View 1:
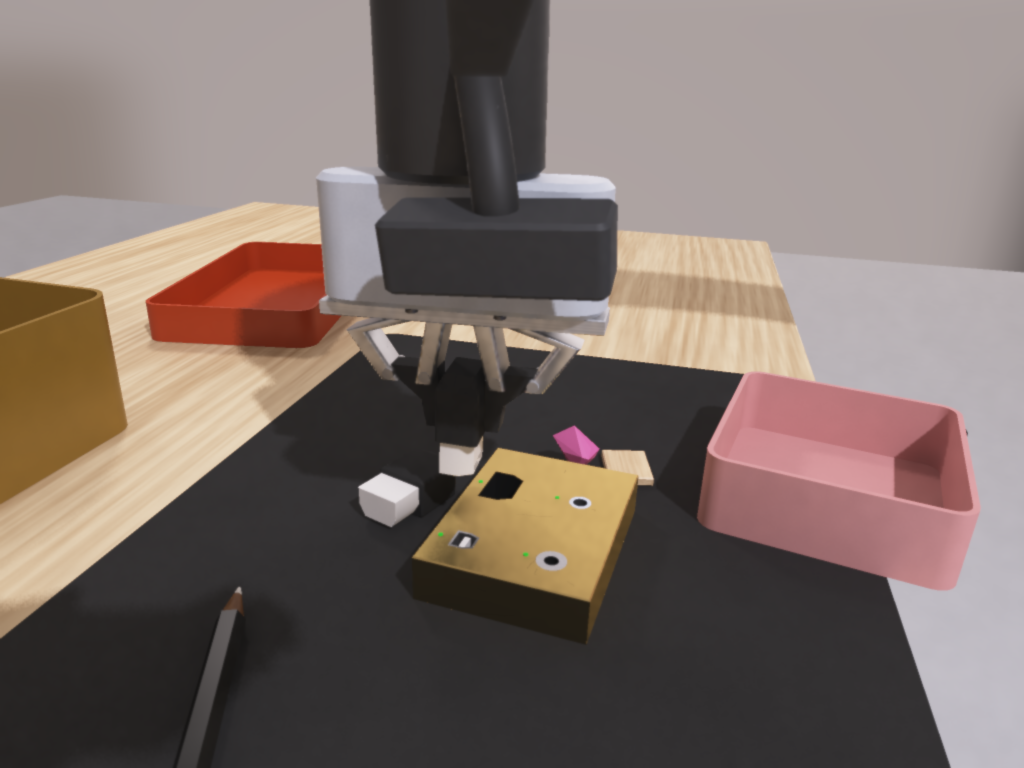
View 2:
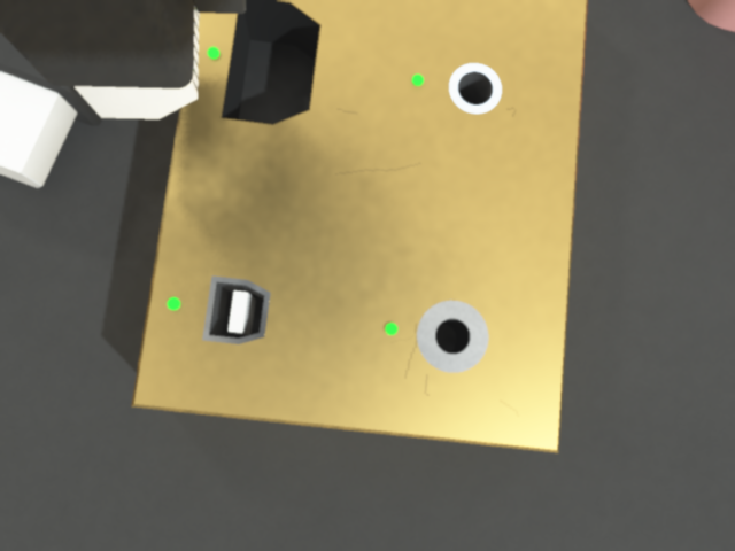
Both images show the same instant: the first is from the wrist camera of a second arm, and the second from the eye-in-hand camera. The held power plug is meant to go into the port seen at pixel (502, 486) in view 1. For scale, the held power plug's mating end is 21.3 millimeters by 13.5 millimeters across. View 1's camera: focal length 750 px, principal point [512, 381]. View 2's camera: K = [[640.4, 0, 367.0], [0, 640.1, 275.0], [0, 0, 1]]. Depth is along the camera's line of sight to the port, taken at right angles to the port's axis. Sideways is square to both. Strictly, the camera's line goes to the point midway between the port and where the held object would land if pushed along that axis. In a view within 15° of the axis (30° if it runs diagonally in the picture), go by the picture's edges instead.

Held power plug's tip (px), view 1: [462, 462]
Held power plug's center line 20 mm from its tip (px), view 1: [463, 420]
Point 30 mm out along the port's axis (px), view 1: [504, 423]
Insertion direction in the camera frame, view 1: [-0.03, 0.92, 0.39]
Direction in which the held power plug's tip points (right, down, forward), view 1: [-0.06, 0.90, 0.43]
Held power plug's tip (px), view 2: [151, 49]
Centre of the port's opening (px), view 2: [273, 61]
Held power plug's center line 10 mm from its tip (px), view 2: [133, 14]
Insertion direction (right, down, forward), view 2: [-0.06, 0.14, 0.99]
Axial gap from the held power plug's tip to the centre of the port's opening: 11.3 mm
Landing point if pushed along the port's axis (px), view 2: [170, 83]
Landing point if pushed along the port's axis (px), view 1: [462, 485]

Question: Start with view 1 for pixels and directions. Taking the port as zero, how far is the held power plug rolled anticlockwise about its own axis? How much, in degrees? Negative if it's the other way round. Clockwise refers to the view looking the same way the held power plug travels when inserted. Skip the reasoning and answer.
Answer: 7

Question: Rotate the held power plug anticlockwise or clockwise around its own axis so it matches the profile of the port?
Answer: Clockwise

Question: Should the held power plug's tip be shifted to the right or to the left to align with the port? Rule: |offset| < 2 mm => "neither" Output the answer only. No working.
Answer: Right

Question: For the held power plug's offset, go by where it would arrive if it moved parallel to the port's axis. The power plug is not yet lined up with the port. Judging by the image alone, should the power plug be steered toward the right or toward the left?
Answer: Toward the right

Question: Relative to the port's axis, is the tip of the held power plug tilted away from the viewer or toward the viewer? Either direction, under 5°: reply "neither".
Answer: neither

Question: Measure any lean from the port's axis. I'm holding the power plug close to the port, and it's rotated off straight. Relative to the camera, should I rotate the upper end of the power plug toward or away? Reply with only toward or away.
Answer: away

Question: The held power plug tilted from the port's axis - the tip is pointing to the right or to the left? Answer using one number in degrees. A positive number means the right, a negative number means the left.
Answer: -1

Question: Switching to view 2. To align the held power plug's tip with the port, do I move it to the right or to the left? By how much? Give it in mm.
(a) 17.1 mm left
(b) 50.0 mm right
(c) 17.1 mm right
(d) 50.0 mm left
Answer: c
